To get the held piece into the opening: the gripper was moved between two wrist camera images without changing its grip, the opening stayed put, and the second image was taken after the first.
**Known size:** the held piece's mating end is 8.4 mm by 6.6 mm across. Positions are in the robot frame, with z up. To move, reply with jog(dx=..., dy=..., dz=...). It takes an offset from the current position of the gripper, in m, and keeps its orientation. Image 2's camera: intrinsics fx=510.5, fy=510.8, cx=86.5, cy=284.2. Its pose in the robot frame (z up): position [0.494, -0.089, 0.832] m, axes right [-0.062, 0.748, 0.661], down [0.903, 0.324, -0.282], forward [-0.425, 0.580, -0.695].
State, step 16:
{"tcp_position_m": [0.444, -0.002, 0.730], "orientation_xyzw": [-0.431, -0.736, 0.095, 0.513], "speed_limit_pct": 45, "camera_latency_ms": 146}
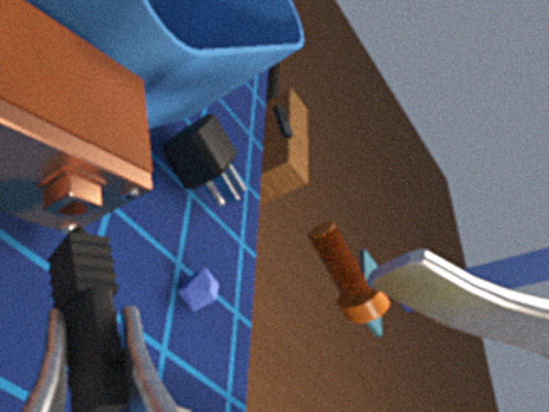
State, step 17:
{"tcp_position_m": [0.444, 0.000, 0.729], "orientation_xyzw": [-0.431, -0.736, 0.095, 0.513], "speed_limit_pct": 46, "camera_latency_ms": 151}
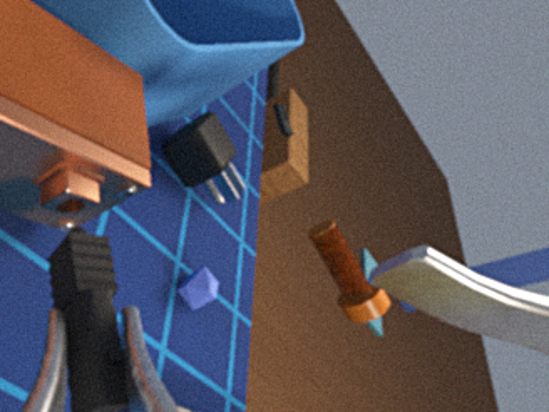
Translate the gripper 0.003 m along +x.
jog(dx=0.003, dy=0.000, dz=0.000)
